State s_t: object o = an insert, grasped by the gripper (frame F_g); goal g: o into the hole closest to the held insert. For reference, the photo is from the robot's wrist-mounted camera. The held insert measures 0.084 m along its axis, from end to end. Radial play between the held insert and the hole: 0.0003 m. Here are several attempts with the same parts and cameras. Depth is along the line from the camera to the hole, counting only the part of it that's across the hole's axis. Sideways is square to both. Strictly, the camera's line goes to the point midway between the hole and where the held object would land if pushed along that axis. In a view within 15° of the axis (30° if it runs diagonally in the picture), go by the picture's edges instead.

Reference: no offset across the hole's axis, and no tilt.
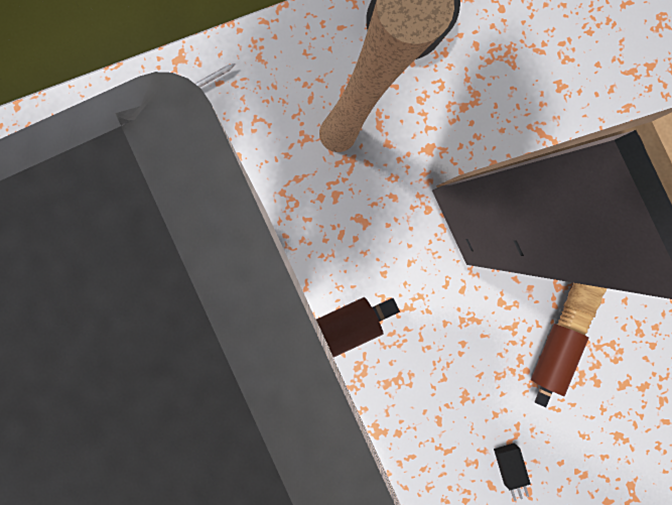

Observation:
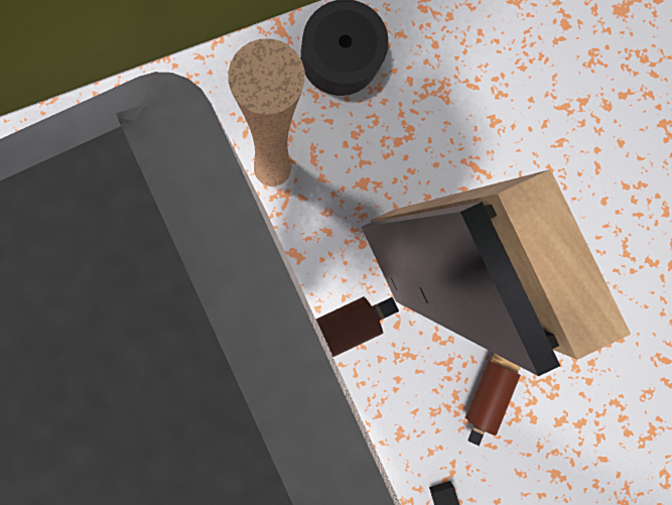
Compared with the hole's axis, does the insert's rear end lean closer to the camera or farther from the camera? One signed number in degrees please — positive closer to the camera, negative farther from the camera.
1

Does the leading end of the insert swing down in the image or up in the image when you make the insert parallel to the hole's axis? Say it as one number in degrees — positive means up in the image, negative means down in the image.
0

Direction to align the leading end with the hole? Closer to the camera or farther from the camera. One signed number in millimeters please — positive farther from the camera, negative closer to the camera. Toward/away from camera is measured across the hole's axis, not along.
-1

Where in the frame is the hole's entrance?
[423, 295]

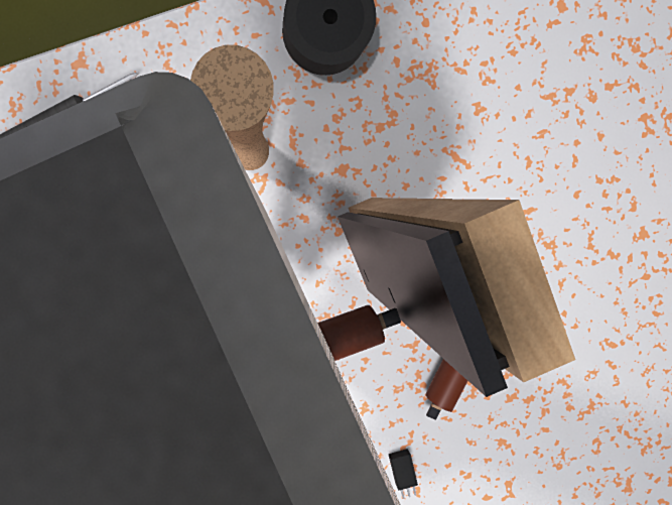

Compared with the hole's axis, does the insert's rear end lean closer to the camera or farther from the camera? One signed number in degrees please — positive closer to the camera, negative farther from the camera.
6

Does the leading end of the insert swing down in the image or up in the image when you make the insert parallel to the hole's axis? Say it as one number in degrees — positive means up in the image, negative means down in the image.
3

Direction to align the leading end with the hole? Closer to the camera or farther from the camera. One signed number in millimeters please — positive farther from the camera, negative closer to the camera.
-4

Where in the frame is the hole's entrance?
[391, 295]

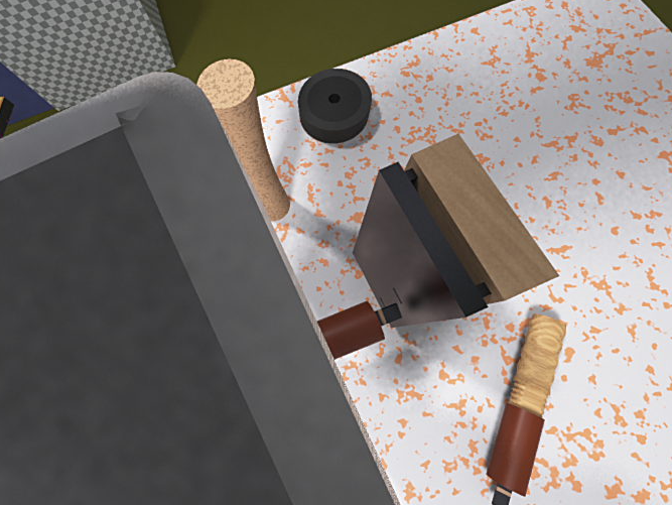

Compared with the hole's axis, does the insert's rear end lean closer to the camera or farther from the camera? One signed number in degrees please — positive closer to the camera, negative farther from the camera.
0

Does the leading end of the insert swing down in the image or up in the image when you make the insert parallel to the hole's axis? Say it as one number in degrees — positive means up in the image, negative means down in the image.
2

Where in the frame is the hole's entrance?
[397, 295]

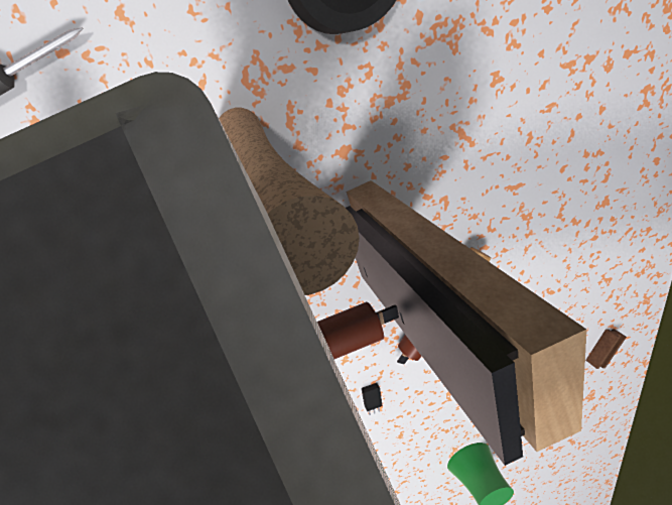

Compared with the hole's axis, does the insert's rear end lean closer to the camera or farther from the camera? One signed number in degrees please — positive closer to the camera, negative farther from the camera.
6

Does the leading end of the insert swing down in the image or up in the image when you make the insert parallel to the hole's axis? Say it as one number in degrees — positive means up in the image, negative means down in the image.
3

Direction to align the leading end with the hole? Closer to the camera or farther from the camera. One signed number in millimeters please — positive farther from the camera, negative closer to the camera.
3

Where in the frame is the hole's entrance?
[401, 318]

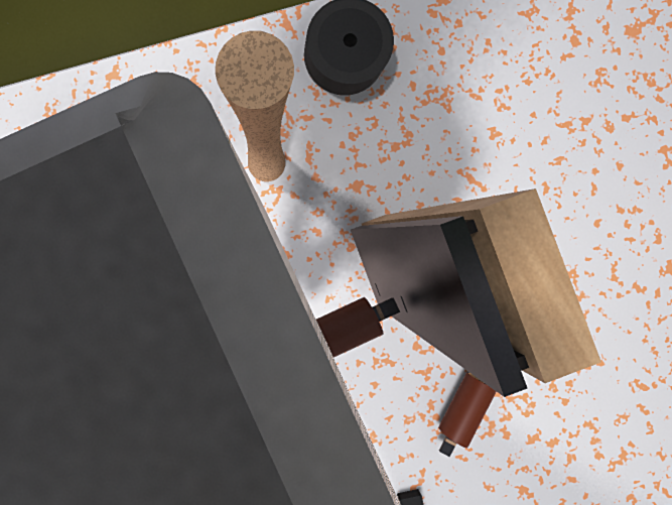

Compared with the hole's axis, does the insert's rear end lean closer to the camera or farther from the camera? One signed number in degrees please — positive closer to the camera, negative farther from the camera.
-2

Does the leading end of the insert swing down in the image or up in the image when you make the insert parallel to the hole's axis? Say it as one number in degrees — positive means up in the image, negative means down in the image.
-4

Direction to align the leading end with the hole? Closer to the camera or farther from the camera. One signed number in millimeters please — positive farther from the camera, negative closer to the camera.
-1

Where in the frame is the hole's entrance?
[404, 304]

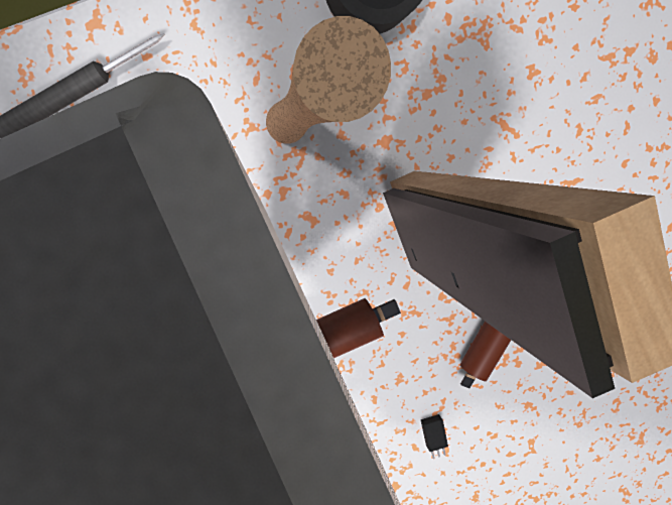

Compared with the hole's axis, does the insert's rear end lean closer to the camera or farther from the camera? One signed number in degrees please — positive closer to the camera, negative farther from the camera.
0

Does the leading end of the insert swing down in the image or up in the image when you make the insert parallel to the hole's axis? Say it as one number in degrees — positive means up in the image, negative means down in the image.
0

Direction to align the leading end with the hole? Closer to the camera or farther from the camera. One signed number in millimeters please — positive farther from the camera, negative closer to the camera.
0

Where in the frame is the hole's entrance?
[455, 280]

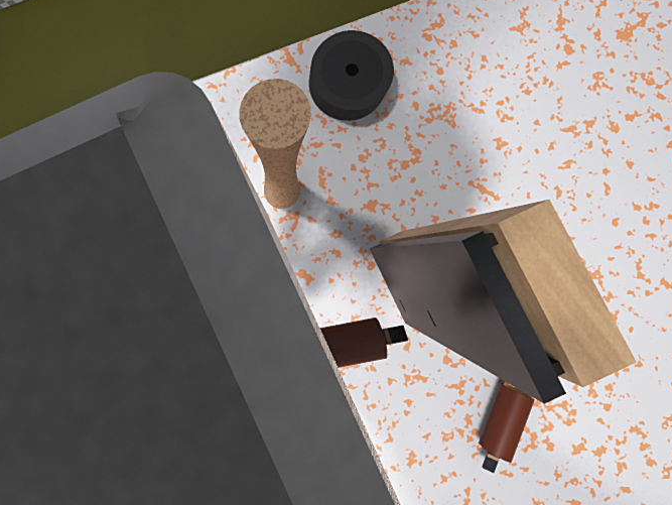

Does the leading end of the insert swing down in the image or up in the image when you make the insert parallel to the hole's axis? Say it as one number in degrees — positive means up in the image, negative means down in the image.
13

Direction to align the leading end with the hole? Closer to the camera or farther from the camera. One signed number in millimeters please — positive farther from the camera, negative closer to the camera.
1

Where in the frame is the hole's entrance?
[431, 318]
